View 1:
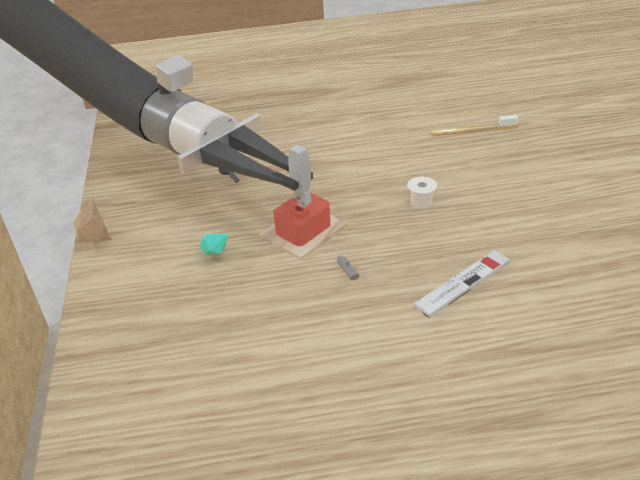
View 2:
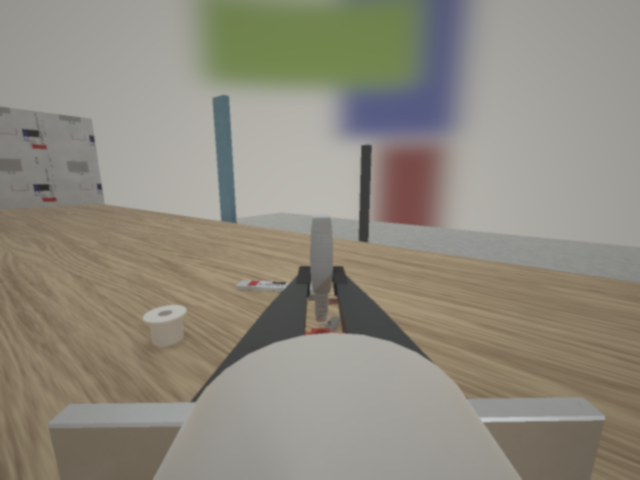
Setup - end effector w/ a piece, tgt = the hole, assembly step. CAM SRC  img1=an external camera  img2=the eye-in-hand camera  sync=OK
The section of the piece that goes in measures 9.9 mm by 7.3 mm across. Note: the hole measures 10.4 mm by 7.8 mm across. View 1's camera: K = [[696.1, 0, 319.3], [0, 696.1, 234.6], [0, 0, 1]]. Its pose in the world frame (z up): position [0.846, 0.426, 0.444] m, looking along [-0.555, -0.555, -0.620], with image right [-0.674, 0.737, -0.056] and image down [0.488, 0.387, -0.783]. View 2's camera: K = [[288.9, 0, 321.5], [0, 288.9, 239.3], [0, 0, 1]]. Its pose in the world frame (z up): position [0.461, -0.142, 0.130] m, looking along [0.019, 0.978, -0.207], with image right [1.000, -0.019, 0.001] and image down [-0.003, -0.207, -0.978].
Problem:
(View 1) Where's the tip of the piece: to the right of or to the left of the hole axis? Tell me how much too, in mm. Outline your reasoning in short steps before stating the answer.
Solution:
Bottom at (303, 205), hole at (299, 208)
Gap along the axis ≈ 6.9 mm
Pushed straight in, it lands at (303, 210)
Its miss has a component of 4.0 px to the right
Scale that way ≈ 1.01 px/mm
Offset = 4.0 / 1.01 = 4.0 mm
Answer: right, 4.0 mm
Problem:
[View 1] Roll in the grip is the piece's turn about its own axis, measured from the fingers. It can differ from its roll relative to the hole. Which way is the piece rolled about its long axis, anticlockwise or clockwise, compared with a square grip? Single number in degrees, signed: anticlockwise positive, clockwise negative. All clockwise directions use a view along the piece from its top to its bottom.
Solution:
0
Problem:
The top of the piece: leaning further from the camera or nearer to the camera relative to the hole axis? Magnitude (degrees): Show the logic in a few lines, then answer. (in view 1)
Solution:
If it were straight, the piece would be seen about 54° from end-on
It's seen about 54° from end-on
Its top leans 54 - 54 = 0°
Answer: 0°
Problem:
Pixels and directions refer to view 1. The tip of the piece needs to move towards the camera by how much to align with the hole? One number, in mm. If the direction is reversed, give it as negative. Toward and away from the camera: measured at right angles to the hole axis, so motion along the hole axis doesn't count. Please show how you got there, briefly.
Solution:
View 1: bottom at (303, 205), hole at (299, 208)
View 2: bottom at (321, 318), hole at (320, 333)
Let g be the gap along the axis, d the offset away from view 1's camera, and s the offset to the right in view 1
s ≈ 4.0 mm
In view 1 it looks 2.8 mm out along the axis: 0.81 g + 0.59 d = 2.8
In view 2 it looks 9.1 mm out along the axis: 0.87 g - 0.37 d + 0.34 s = 9.1
Solving: g = 6.9 mm, d = -4.7 mm
Answer: -4.7
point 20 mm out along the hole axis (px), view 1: (297, 191)
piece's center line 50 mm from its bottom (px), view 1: (299, 161)
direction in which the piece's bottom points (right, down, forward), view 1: [0.06, 0.78, 0.62]
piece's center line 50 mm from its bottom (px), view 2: (321, 239)
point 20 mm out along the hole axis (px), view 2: (320, 302)
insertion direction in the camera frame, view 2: [0.00, 0.98, 0.21]
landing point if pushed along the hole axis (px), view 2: (321, 328)
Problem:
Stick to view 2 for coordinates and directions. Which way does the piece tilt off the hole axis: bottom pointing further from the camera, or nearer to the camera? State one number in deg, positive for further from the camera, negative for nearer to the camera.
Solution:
0
